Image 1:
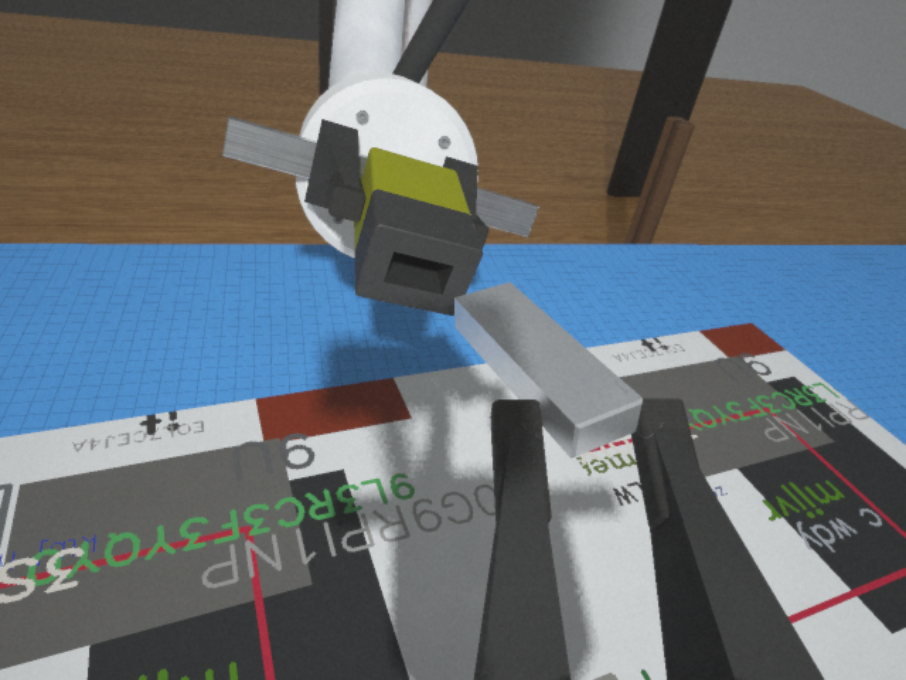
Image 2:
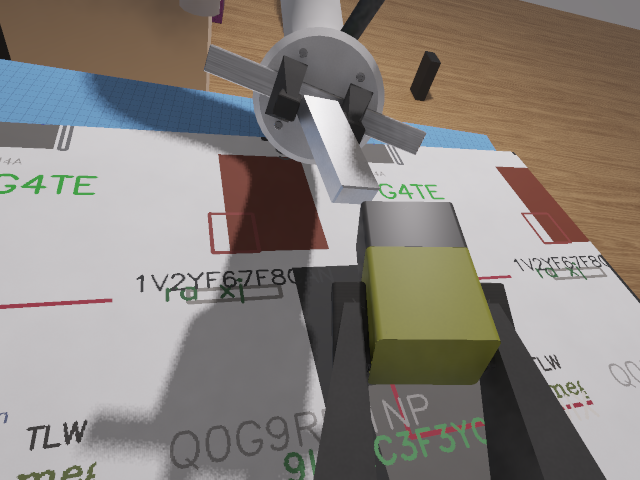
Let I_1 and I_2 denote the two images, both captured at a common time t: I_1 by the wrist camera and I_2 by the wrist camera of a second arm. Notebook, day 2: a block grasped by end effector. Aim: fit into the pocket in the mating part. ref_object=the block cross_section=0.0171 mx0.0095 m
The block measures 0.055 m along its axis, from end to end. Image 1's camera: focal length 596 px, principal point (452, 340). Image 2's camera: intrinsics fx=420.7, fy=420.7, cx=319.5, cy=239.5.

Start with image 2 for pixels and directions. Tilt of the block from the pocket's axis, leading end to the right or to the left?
Right

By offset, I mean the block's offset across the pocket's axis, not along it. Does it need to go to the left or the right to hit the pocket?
right

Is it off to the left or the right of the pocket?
left

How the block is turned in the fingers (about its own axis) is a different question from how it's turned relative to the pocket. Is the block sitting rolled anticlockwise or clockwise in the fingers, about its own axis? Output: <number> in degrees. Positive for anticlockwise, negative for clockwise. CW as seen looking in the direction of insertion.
+2

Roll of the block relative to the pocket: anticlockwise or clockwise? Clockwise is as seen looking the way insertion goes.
Anticlockwise

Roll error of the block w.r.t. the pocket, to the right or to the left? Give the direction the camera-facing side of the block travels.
Right

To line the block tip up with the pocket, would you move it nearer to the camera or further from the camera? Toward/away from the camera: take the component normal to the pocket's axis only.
Further

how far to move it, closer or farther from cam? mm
farther, 6.6 mm

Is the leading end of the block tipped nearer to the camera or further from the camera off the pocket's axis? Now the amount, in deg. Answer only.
Further, 14°

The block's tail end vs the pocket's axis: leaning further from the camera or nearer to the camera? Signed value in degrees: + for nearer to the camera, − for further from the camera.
+14

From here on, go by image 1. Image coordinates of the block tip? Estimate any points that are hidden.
(481, 303)

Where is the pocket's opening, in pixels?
(418, 273)

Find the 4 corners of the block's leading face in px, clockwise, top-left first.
(455, 298), (506, 283), (505, 308), (456, 323)

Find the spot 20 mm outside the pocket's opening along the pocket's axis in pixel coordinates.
(425, 316)

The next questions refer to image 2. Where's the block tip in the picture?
(356, 196)

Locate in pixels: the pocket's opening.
(401, 226)

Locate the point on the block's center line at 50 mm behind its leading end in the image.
(319, 113)

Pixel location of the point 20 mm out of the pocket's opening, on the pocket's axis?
(394, 192)

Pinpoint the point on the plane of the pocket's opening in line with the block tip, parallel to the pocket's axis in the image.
(358, 219)

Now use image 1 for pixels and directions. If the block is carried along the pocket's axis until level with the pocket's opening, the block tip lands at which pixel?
(473, 277)

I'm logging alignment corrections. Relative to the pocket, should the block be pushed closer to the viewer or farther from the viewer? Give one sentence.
It should be pushed closer to the viewer.
